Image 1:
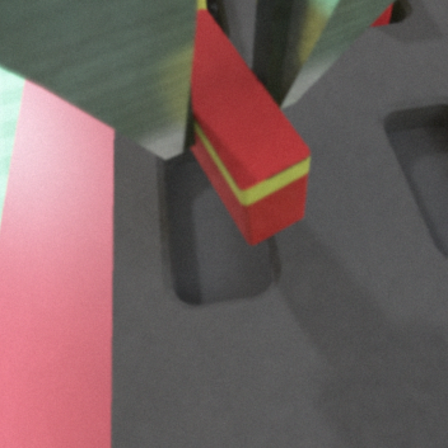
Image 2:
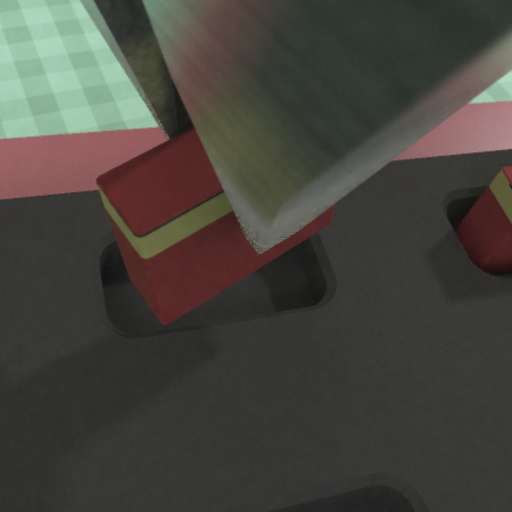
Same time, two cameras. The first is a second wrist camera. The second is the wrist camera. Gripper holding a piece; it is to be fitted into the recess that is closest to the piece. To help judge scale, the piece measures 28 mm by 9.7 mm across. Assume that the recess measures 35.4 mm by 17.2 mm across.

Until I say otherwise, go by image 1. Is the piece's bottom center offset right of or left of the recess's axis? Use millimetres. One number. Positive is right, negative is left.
4.5
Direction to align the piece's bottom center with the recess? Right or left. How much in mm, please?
4.5 mm left
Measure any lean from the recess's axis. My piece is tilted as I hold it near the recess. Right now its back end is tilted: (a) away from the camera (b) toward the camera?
b
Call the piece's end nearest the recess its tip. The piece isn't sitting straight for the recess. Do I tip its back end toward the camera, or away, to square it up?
Away
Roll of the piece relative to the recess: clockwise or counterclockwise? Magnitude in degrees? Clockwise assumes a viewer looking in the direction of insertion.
20° counterclockwise
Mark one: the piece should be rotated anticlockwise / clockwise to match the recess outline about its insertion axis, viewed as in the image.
clockwise
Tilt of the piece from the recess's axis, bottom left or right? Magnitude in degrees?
2° right
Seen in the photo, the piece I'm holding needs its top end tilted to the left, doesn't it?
No
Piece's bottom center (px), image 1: (233, 161)
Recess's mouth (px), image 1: (212, 206)
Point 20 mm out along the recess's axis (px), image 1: (200, 133)
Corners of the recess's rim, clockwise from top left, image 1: (160, 141), (244, 128), (278, 289), (172, 306)
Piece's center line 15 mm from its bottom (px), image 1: (224, 111)
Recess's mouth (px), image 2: (215, 268)
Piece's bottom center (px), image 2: (232, 248)
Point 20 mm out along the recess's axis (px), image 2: (234, 187)
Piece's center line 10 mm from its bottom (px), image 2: (229, 203)
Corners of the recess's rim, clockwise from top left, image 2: (95, 237), (303, 213), (336, 298), (110, 335)
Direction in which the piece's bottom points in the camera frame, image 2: [0.05, 0.58, 0.81]
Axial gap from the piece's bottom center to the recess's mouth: 12.4 mm
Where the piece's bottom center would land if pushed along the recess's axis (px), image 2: (221, 293)
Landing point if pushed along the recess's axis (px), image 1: (237, 204)
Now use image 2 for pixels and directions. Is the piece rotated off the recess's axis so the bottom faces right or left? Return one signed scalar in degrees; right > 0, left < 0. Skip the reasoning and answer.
11
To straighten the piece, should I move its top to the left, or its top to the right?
Top to the right
